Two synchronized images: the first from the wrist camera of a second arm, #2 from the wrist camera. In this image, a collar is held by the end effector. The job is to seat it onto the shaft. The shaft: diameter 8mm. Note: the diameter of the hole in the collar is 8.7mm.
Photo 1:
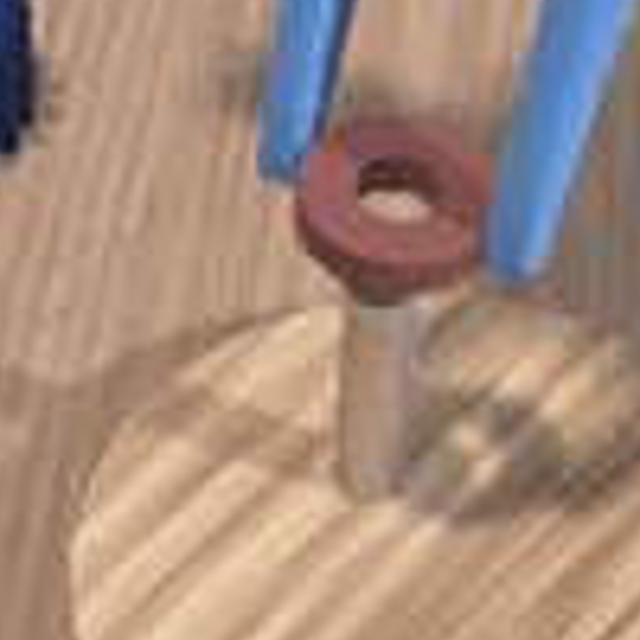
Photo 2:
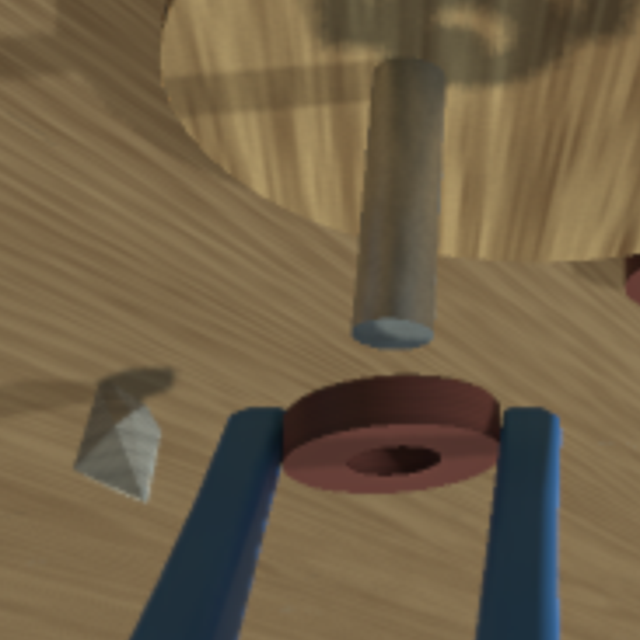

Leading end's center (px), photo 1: [393, 222]
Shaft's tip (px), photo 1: [382, 280]
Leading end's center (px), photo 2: [393, 412]
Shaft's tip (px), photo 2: [392, 334]
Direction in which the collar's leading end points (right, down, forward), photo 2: [-0.11, -0.87, 0.49]
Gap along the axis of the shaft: 8.1 mm
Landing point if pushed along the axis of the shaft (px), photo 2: [398, 333]
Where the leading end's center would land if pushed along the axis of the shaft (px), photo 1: [389, 281]
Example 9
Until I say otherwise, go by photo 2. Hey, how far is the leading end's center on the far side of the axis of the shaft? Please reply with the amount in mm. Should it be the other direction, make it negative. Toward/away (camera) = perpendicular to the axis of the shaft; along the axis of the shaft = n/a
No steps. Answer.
-0.4
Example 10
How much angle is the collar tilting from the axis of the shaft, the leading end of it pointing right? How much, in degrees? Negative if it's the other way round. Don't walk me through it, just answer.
-5
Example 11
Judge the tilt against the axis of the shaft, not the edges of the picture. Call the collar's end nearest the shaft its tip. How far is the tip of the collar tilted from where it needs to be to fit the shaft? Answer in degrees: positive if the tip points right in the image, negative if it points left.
-5°
